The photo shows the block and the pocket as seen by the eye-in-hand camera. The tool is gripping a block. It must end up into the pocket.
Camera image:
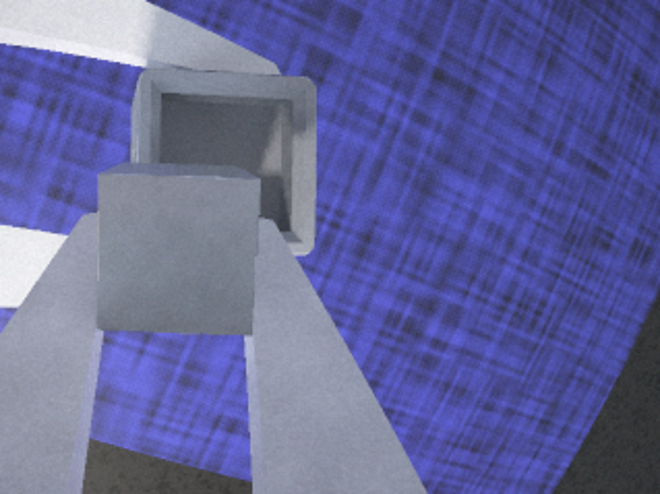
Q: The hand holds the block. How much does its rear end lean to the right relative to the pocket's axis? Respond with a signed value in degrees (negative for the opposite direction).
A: -6.5

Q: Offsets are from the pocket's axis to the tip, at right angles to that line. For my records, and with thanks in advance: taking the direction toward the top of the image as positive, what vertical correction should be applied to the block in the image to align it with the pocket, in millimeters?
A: +10.8 mm

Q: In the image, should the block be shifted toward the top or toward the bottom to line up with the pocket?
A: Toward the top

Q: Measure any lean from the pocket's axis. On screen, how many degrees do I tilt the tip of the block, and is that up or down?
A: 7.2°, down

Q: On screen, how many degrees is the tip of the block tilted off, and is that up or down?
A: 7.2°, up

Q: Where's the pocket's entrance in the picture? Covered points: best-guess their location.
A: (229,161)

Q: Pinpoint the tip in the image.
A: (178,219)

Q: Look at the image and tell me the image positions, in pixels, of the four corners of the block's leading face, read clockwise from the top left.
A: (123,162), (236,165), (231,276), (121,272)

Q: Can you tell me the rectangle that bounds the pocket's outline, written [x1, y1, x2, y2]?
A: [158, 90, 295, 231]

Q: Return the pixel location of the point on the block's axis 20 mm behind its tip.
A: (177,236)

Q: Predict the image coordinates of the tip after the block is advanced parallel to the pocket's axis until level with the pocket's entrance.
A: (176,220)
